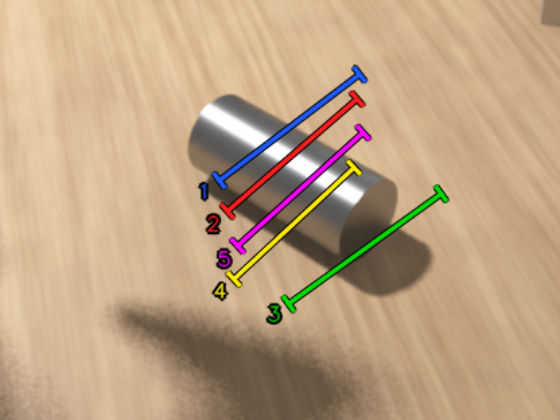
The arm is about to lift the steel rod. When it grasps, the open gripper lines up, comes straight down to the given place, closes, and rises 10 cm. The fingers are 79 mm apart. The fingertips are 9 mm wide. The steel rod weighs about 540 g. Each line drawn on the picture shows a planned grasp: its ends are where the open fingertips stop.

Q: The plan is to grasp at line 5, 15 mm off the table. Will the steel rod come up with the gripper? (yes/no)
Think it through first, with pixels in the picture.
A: Open fingertips: (237, 245) and (363, 132)
Way in: clear.
The fingers overlap it by 19 mm from their tips.
Width at the pads: 33 mm
Once gripped, the pads press on it about 5° from head-on.
Weight: about 540 g
Center of mass: (290, 174), 7 mm horizontally from the middle of where it's gripped
The pads can hold that.
Answer: yes
